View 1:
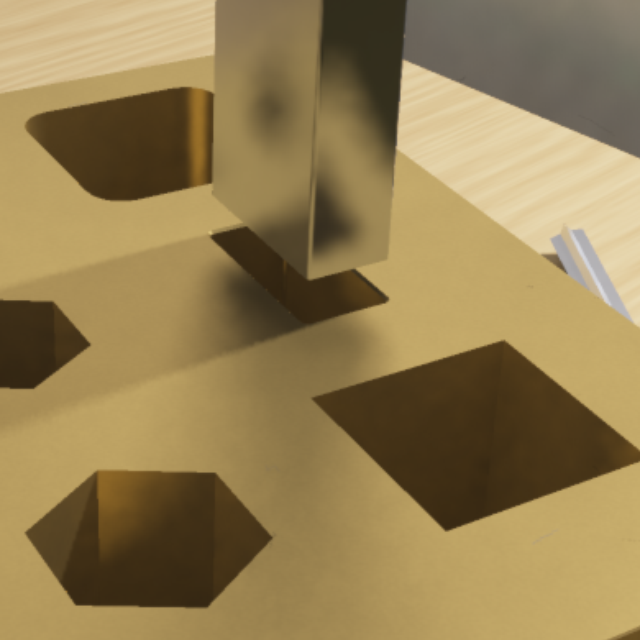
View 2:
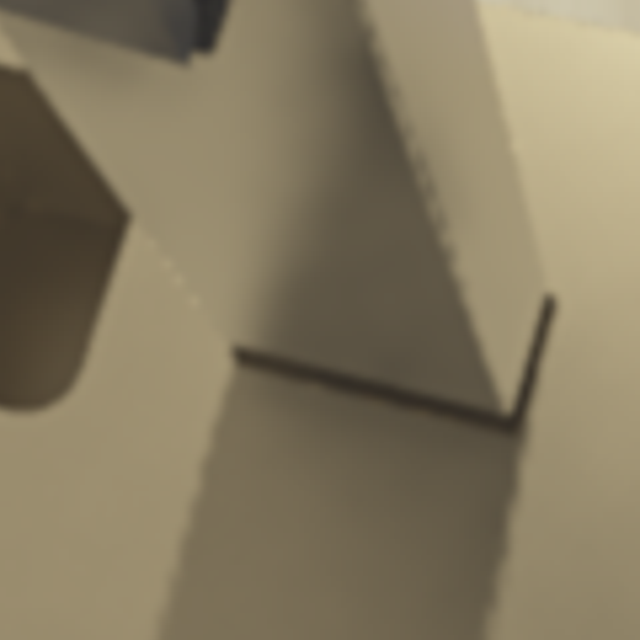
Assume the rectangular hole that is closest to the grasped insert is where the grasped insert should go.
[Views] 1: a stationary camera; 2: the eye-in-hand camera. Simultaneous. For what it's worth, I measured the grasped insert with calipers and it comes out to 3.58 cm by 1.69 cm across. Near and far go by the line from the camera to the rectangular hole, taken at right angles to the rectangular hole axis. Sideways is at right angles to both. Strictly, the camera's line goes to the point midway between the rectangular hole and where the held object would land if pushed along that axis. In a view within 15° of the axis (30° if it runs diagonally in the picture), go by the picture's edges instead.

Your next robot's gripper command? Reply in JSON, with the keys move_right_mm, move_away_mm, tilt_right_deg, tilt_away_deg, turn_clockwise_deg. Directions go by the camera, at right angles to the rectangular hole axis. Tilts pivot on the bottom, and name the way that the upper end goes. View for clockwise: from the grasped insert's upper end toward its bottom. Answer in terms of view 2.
{"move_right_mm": 0.0, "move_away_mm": 0.0, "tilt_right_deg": 0, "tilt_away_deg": 0, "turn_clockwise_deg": 0}
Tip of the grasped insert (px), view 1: (297,225)
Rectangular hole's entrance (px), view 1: (295,265)
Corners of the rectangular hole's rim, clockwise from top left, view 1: (207,232), (287,213), (388,300), (305,323)
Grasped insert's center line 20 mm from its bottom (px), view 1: (302,125)
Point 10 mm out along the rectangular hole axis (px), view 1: (298,217)
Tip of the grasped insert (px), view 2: (381,310)
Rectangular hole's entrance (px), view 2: (391,329)
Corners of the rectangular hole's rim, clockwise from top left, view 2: (271,230), (556,298), (517,434), (229,360)
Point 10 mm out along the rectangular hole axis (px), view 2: (379,306)
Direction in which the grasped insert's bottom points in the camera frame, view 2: [0.24, 0.30, 0.92]
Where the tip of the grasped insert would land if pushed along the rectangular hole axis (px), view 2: (390,329)
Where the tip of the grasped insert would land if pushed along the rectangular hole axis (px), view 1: (295,265)
